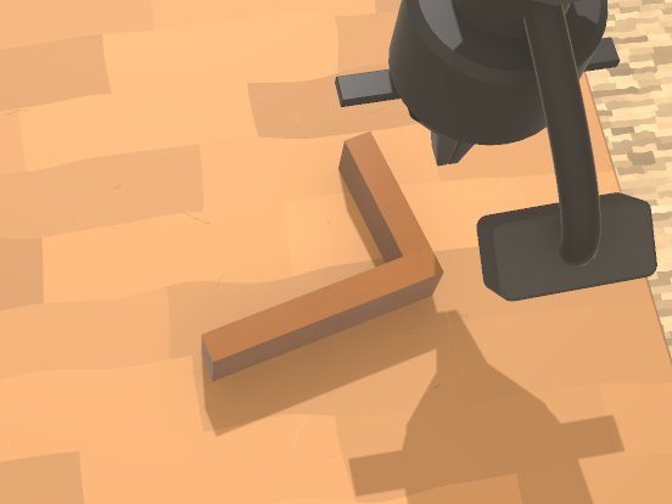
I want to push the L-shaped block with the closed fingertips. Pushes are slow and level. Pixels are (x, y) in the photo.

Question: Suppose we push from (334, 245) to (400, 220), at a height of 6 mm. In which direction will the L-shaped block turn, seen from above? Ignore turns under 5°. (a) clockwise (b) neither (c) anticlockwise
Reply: a
